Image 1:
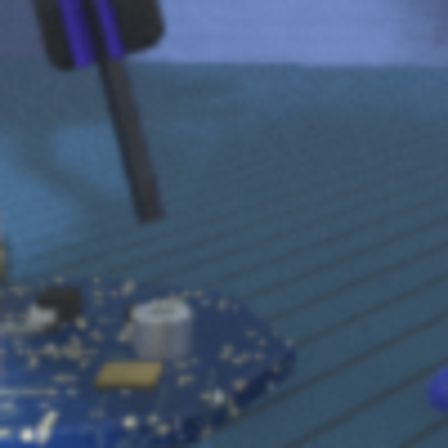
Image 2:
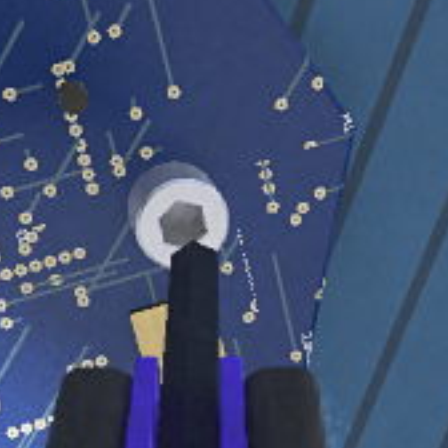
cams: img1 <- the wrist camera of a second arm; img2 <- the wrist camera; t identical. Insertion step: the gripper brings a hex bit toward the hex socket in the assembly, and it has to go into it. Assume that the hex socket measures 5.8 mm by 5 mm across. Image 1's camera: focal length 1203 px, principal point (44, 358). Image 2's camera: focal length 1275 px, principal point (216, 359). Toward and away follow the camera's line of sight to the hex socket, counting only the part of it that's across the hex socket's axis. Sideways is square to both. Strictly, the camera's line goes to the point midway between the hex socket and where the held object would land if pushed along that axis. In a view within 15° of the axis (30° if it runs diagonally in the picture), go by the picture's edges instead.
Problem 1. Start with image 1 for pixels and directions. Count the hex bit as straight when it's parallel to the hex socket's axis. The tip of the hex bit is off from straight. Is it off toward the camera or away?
toward
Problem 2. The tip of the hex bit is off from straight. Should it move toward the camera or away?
away
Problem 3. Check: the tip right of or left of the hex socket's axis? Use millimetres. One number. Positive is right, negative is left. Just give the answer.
-0.9
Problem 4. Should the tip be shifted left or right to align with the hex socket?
Right
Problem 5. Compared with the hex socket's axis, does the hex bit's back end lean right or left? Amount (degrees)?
Left, 12 deg
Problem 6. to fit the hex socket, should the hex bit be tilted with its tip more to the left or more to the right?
left
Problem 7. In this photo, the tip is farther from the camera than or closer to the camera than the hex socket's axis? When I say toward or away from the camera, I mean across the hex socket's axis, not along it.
Farther
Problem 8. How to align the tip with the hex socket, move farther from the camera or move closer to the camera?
Closer
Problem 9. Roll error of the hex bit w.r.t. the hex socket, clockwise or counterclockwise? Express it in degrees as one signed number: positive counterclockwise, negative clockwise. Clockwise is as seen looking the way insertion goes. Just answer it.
-8
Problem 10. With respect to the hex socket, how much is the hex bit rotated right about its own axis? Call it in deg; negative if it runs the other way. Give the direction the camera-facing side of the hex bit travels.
-8
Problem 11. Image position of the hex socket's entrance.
(161, 310)
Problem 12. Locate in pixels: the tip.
(151, 219)
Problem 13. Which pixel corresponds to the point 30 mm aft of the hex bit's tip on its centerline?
(108, 49)
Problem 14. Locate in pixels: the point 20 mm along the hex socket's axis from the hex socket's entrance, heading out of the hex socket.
(156, 199)
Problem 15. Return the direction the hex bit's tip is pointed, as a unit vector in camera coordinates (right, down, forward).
[0.27, 0.92, 0.27]
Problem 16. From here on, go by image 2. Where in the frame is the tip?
(195, 263)
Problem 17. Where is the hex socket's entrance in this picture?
(183, 225)
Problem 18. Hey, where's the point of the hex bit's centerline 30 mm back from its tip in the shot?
(189, 413)
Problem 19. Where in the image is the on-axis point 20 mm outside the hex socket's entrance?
(219, 289)
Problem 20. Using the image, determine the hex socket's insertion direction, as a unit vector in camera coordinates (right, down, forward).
[-0.20, -0.40, 0.89]
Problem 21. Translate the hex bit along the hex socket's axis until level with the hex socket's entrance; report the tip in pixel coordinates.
(168, 213)
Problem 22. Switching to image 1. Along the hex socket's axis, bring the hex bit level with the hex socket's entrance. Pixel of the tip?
(155, 307)
